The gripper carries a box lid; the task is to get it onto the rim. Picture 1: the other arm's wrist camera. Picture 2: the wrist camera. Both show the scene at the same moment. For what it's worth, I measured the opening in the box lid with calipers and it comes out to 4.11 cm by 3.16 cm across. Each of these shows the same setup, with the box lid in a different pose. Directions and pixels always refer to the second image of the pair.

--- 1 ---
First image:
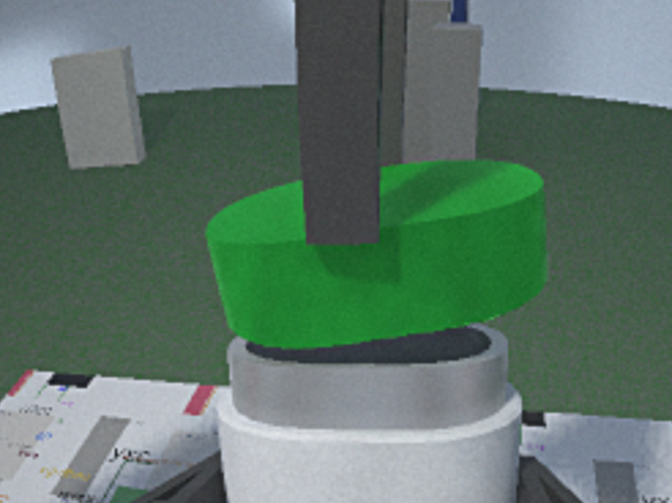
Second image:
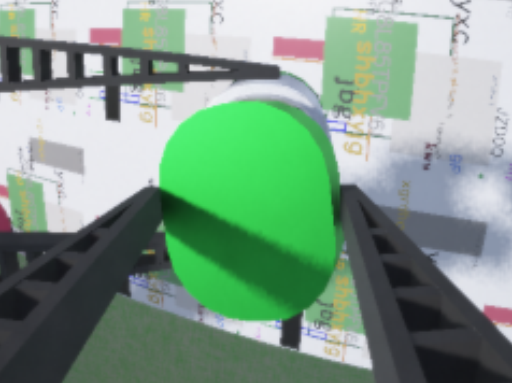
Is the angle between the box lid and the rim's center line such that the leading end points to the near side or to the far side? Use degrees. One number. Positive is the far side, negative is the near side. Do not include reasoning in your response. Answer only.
4

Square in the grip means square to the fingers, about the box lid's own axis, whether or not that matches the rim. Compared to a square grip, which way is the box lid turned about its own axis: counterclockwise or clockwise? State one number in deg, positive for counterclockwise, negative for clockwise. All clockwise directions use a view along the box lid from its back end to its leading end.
6
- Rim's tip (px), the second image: [260, 182]
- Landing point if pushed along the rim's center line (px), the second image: [264, 192]

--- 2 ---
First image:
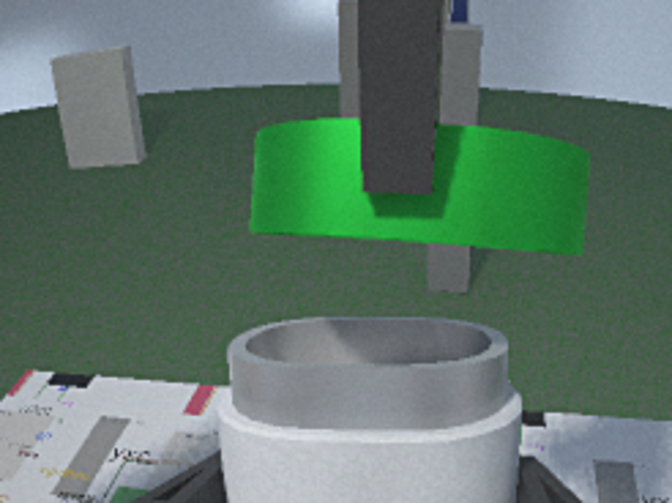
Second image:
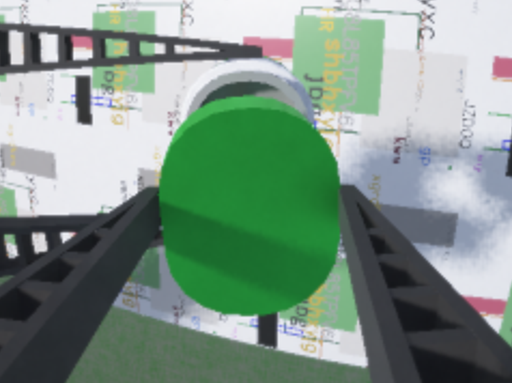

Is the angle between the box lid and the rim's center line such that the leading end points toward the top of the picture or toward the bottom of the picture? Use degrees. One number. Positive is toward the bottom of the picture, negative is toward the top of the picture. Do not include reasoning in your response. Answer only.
-3

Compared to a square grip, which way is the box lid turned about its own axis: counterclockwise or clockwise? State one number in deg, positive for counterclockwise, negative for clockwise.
0
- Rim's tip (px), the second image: [248, 152]
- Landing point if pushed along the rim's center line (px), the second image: [248, 179]

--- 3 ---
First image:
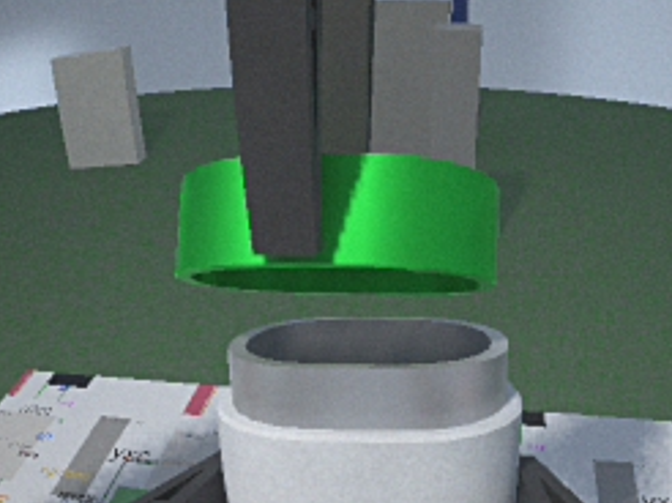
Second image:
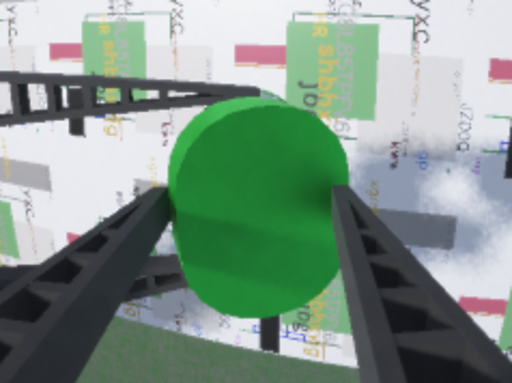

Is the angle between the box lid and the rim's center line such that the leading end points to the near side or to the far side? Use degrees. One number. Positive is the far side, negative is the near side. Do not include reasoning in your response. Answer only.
0

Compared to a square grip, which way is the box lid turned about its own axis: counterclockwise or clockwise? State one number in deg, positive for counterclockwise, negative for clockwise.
0
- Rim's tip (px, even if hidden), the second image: [250, 206]
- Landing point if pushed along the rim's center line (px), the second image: [249, 187]

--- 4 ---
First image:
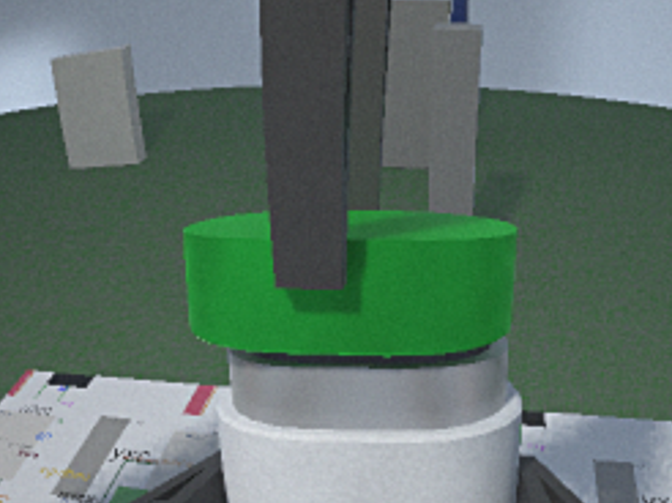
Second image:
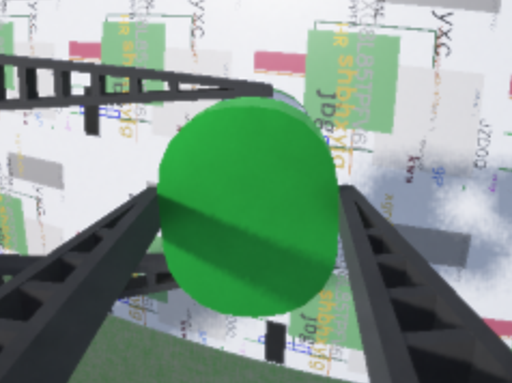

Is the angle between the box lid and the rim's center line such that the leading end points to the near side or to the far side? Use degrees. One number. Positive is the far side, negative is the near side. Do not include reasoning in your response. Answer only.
-2

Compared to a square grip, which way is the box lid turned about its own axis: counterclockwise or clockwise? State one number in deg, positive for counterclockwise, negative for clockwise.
0
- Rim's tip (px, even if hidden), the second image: [256, 204]
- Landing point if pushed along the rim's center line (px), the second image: [253, 194]
